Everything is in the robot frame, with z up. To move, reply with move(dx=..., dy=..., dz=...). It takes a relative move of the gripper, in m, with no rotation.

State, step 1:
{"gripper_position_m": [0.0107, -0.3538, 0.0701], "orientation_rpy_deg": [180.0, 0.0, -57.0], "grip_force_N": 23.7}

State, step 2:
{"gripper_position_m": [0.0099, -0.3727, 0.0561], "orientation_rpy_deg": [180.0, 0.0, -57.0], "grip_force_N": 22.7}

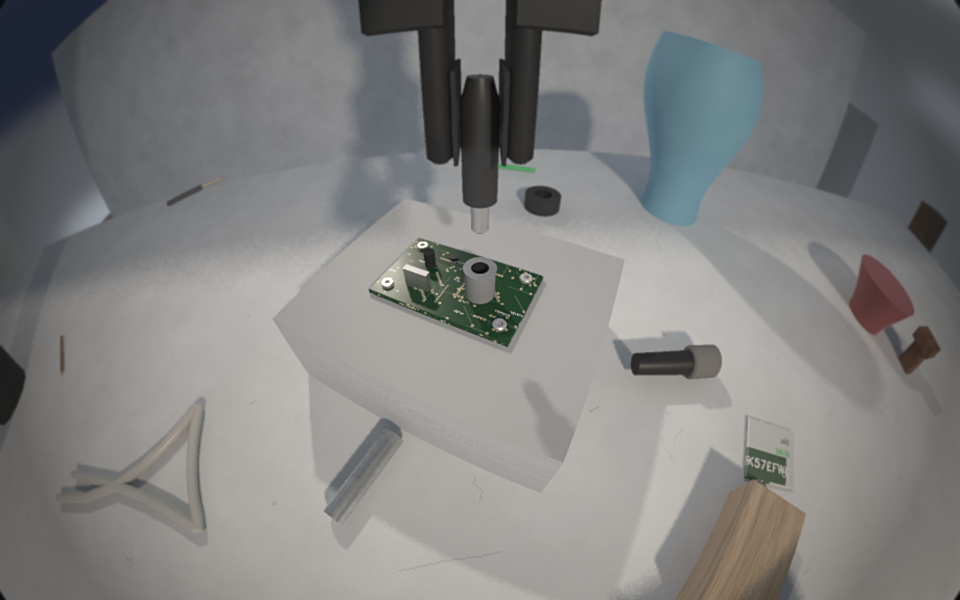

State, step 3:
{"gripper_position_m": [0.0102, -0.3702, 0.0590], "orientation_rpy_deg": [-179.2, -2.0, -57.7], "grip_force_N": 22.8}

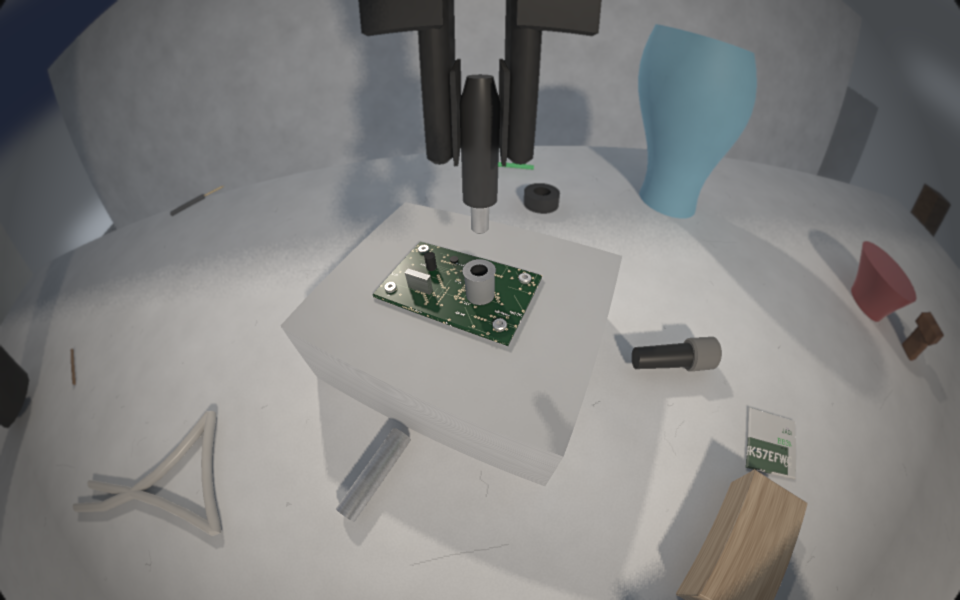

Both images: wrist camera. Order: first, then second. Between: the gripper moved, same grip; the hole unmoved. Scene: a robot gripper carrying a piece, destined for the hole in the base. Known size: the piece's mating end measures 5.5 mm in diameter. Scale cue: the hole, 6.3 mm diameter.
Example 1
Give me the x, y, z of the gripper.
[0.0102, -0.3702, 0.0590]

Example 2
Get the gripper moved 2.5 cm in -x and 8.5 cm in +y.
move(dx=-0.0250, dy=0.0850, dz=0.0000)
